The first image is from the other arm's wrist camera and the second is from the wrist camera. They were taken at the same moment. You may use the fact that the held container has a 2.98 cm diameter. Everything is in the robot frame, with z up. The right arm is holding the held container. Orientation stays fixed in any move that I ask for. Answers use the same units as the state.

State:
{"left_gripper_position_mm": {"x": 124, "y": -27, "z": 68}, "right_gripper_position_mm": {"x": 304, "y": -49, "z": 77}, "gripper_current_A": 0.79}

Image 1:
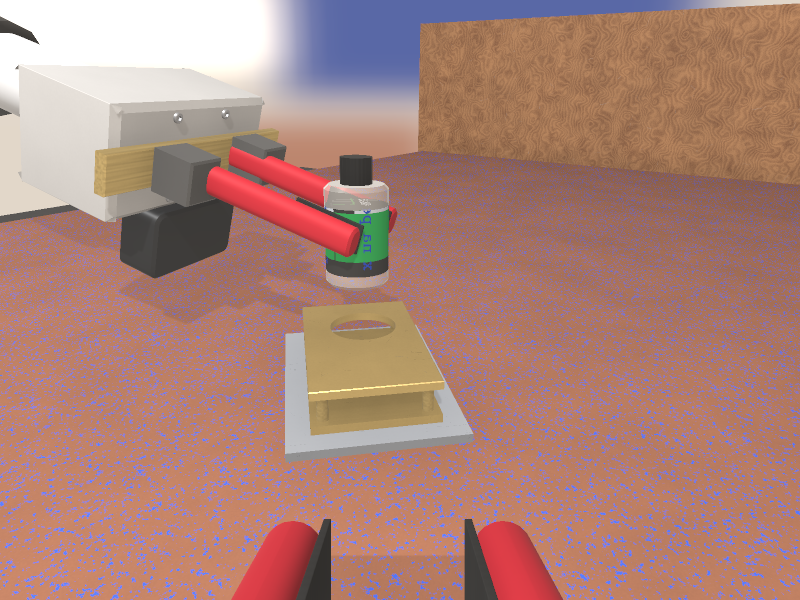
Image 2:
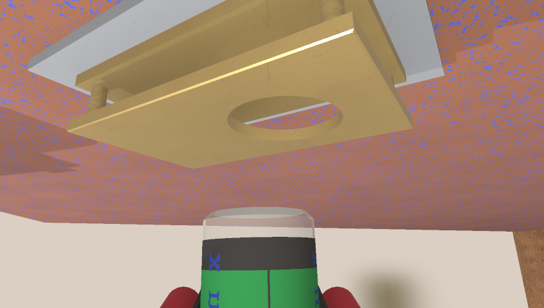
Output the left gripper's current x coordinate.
124 mm
